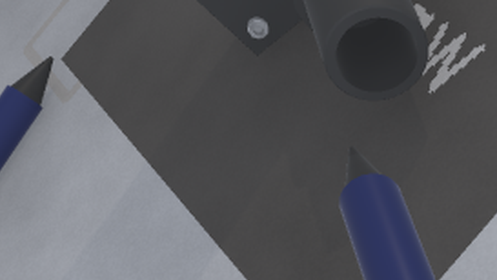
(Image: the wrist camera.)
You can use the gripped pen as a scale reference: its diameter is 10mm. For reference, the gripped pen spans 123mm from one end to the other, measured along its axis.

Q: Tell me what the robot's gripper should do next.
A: Move the gripped pen 0.010 m right and 0.004 m away from the camera. Then slide it straight in.

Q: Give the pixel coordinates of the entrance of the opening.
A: (377, 56)

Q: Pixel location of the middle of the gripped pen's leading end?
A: (352, 149)

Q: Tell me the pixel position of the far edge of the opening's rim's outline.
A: (388, 89)

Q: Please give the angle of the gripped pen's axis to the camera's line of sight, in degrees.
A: 37°

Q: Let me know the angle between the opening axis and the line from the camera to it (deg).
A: 35°

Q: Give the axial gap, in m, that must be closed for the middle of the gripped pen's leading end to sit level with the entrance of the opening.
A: 0.028 m

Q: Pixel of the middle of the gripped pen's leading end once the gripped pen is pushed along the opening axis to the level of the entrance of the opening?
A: (321, 53)
